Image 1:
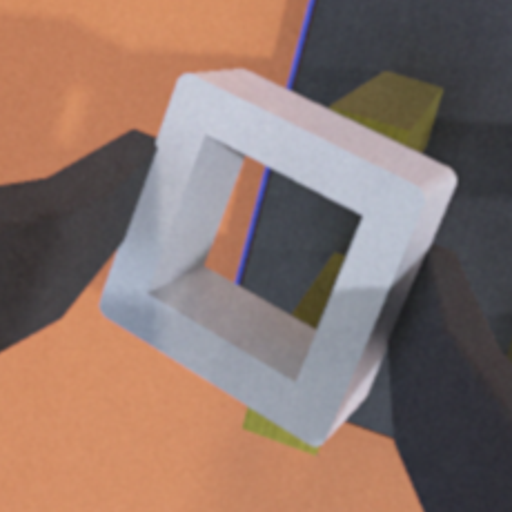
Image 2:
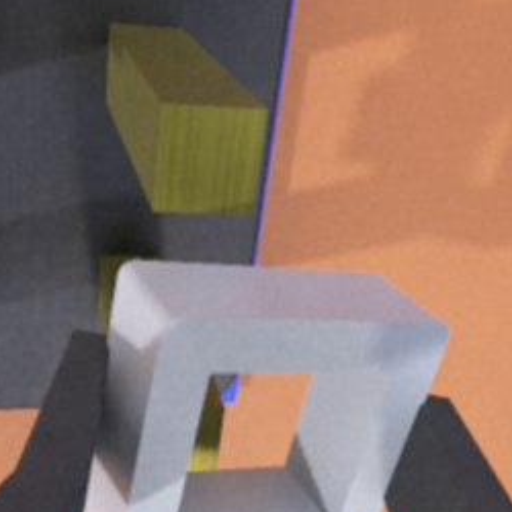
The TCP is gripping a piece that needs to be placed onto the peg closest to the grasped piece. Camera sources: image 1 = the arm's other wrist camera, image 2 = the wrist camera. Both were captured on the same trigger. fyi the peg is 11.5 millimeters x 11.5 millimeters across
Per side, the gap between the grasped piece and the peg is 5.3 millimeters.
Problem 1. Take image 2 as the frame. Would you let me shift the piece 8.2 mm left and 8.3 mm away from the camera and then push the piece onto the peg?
No. Swing the piece's rear end 10° left and 4° towards the camera, pivoting on its leading end. Twist it 6° counterclockwise, as seen from its rear end. Then make that move, and push it straight on.
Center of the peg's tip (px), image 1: (358, 158)
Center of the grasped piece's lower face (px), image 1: (298, 231)
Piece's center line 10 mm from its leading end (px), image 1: (264, 248)
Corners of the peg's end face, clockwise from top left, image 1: (329, 106), (409, 131), (386, 210), (307, 185)
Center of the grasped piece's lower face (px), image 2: (229, 396)
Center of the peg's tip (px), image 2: (178, 444)
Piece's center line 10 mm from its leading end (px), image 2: (264, 440)
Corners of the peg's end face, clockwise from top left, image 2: (138, 409), (225, 407), (215, 477), (133, 480)
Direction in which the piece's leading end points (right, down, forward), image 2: [-0.36, -0.54, 0.76]
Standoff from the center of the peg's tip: 5.3 mm
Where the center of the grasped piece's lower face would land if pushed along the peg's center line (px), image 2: (219, 374)
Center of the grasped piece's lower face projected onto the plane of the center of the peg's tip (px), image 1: (307, 221)
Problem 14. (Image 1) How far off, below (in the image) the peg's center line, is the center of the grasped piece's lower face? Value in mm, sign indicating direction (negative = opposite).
9.2
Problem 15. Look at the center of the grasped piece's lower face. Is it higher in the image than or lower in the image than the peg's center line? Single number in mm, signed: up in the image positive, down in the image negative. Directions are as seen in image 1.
-9.2
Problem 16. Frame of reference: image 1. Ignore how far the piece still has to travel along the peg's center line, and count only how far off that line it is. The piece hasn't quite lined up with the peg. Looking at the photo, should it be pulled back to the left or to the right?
It should be pulled back to the right.
